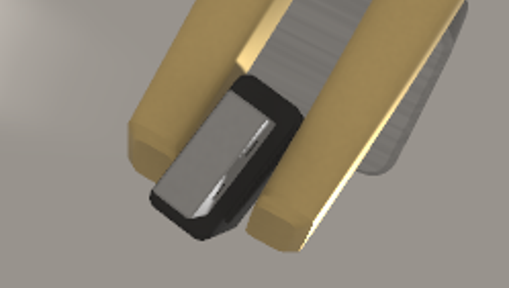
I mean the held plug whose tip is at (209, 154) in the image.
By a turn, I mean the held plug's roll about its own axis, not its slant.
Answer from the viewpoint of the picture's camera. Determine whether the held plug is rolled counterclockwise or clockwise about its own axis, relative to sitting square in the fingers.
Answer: Clockwise

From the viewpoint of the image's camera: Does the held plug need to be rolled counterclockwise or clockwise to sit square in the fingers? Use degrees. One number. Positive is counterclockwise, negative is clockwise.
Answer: 8

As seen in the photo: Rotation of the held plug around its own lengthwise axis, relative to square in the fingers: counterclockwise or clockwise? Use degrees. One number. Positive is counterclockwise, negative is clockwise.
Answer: -8
